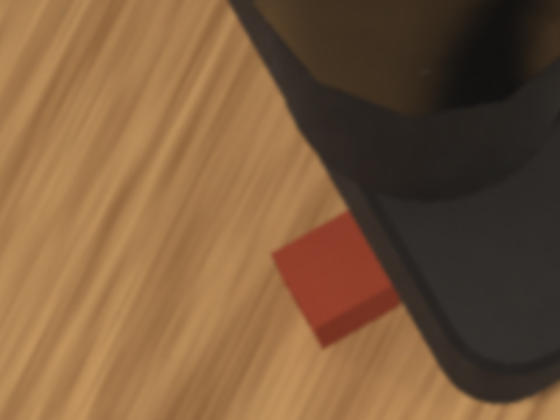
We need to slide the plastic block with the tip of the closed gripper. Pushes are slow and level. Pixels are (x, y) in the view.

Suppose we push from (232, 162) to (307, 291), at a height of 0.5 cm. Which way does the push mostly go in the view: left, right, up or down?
down

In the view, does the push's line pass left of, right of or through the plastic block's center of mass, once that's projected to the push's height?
Left of it

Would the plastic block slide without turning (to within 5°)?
No
